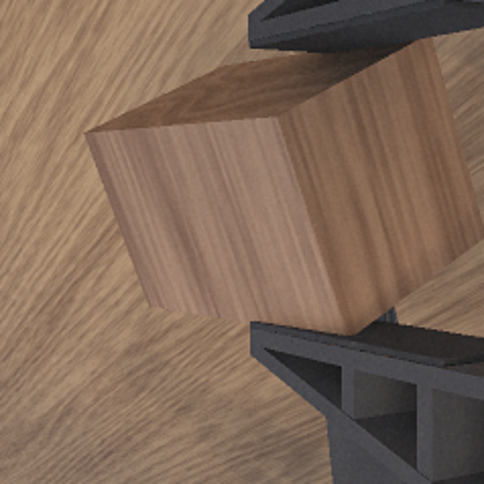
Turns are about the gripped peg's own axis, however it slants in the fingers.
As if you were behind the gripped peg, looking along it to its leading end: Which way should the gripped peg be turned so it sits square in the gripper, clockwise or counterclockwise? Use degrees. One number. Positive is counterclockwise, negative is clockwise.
-24

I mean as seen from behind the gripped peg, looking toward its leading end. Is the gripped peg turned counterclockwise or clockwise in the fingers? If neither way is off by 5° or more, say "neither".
counterclockwise

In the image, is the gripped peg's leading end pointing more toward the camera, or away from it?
away

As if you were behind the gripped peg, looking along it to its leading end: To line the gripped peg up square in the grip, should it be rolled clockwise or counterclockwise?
clockwise

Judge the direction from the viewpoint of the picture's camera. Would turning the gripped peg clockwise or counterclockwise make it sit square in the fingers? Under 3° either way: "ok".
clockwise
